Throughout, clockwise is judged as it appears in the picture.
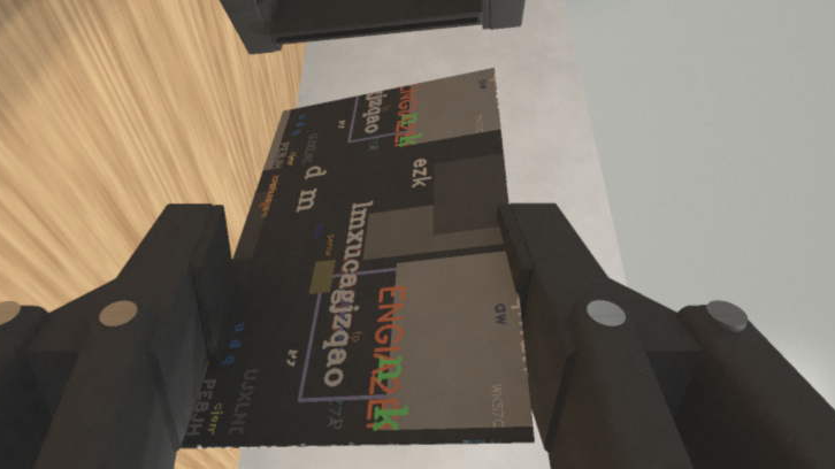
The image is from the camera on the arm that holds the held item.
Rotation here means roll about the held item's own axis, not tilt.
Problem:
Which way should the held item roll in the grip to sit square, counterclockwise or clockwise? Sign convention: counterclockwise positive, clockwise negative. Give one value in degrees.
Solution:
-17.7
